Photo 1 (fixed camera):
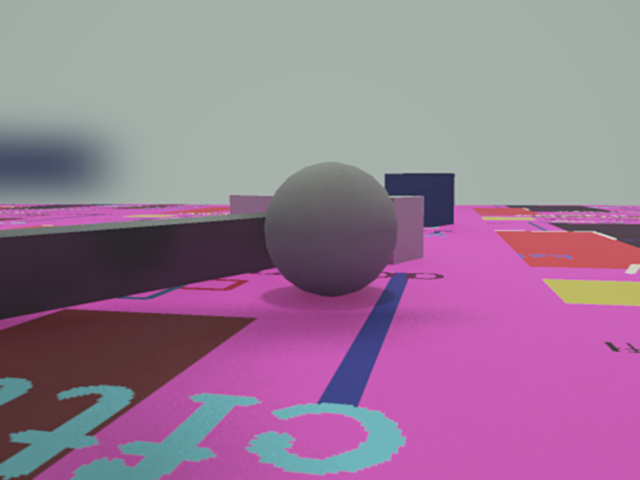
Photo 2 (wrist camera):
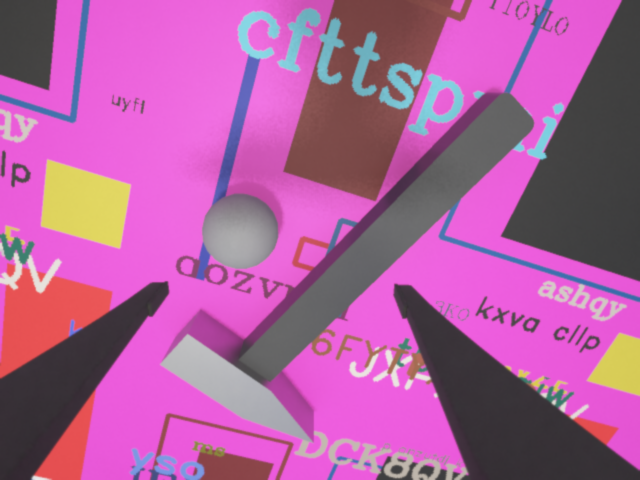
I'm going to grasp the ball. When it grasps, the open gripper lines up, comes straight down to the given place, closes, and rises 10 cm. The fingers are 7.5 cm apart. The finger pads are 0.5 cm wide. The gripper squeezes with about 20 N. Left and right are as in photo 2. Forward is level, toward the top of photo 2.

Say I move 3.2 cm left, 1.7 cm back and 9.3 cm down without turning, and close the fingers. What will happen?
It's held firmly, and lifts cleanly.

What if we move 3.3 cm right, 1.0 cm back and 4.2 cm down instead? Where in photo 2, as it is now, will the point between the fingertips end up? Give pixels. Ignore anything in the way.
[365, 264]

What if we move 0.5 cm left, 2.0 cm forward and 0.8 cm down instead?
[265, 224]

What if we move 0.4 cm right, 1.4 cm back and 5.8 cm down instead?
[300, 258]

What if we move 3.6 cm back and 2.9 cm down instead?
[290, 331]

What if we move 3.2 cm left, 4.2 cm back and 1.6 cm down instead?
[211, 361]

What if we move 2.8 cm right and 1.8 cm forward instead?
[368, 236]

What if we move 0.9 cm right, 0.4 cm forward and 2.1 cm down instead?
[308, 253]

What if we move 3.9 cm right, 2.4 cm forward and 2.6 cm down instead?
[387, 198]
